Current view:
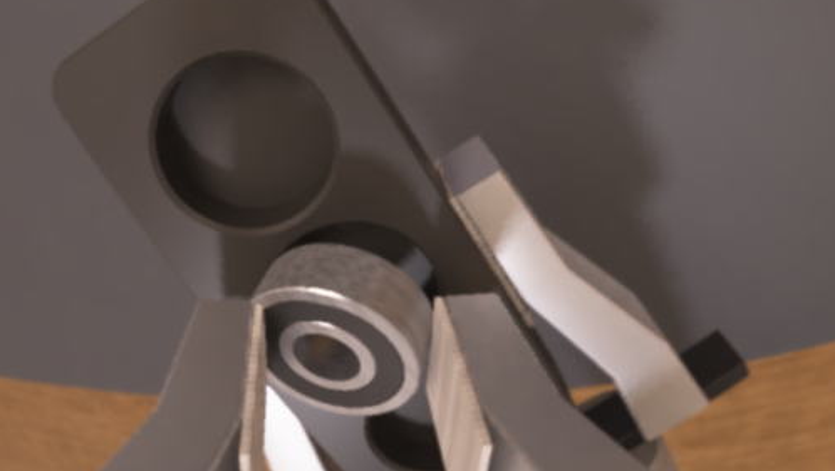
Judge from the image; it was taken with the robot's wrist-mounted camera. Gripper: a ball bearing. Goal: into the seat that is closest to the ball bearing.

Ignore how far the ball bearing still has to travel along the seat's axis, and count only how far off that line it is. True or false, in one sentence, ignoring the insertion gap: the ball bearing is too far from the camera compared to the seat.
False, it is not too far from the camera.

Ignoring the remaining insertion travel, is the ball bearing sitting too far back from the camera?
No.

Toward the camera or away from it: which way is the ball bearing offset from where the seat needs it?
Toward

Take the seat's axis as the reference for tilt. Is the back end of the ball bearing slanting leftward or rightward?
It slants leftward.

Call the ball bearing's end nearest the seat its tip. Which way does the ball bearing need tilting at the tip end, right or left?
Left

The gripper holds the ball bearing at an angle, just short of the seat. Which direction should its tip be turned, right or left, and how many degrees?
Left, 17.9 degrees

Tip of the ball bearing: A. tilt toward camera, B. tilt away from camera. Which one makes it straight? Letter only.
B

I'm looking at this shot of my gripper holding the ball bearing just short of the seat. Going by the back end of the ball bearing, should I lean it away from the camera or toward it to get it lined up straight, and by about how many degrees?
Toward the camera, 15.4°

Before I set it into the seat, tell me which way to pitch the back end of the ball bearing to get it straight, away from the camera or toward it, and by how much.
Toward the camera by 15.4°

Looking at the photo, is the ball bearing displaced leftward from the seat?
Yes
